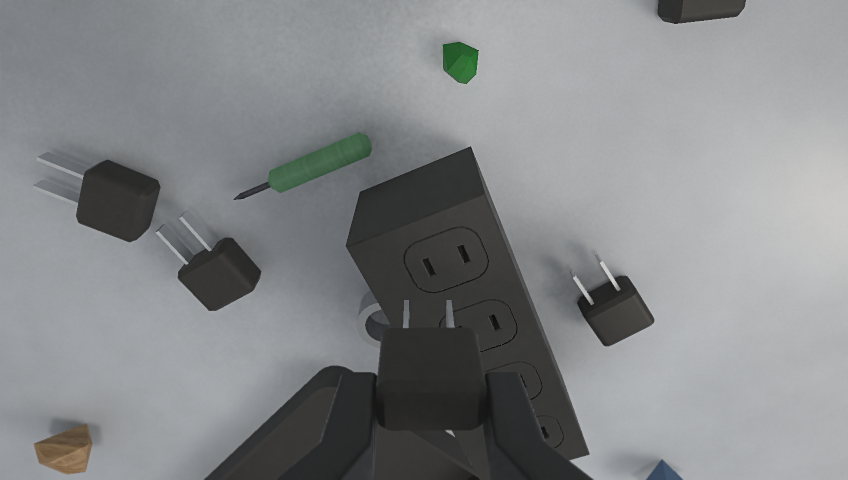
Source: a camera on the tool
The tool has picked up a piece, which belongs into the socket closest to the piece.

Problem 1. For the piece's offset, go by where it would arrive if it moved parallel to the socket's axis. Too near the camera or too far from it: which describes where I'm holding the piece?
Too far from it.

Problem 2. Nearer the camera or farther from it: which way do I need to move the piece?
Nearer the camera.

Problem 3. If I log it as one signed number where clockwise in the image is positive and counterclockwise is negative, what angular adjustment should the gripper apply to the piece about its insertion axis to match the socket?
-24°

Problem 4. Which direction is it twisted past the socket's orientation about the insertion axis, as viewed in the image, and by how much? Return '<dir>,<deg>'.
clockwise,24

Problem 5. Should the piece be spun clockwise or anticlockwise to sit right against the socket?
anticlockwise

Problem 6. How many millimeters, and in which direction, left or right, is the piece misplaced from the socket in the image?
7 mm, left

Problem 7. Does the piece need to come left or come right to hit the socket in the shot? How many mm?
Right, 7 mm
